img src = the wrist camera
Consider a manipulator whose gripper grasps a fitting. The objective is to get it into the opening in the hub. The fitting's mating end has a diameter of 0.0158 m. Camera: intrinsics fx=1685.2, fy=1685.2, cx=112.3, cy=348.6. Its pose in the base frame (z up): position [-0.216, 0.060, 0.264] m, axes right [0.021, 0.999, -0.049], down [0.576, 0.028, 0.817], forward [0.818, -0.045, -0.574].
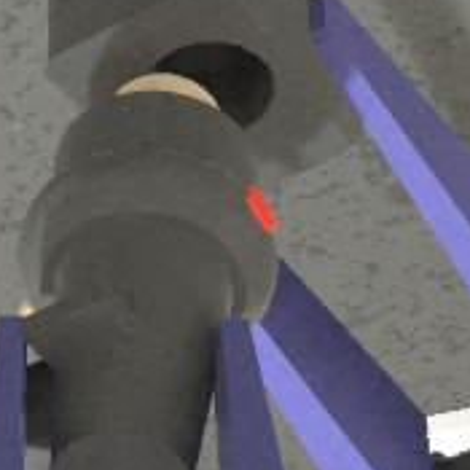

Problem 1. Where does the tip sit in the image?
(163, 121)
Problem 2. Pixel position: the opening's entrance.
(209, 91)
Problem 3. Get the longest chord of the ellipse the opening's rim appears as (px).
128
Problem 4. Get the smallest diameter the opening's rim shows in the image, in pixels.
92
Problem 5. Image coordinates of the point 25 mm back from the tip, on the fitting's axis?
(149, 240)
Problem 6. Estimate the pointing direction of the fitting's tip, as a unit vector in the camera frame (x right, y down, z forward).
[0.09, -0.67, 0.73]
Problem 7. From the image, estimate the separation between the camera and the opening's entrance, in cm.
22.7 cm
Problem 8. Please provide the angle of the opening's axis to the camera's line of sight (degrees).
44
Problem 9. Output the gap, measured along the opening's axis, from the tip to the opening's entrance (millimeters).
4
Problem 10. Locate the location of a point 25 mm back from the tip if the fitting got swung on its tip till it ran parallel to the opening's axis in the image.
(168, 265)
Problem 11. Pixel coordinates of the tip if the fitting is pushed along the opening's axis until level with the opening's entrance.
(162, 101)
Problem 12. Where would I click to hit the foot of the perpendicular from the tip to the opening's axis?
(210, 111)
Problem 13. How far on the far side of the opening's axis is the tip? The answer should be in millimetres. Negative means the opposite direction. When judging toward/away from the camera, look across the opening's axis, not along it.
1
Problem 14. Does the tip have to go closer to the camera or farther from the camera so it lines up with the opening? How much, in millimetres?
1 mm closer
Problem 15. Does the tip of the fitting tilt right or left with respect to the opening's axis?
Right
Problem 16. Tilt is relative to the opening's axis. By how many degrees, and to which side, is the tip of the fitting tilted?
5° to the right
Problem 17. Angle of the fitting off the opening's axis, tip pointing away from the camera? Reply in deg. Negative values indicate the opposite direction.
10
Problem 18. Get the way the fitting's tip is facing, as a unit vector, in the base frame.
[0.21, 0.04, -0.98]
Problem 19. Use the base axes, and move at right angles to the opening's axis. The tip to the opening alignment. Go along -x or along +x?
-x
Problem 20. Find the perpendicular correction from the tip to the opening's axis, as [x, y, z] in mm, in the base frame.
[-1.7, 6.2, -0.4]
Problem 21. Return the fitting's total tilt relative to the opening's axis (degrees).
11
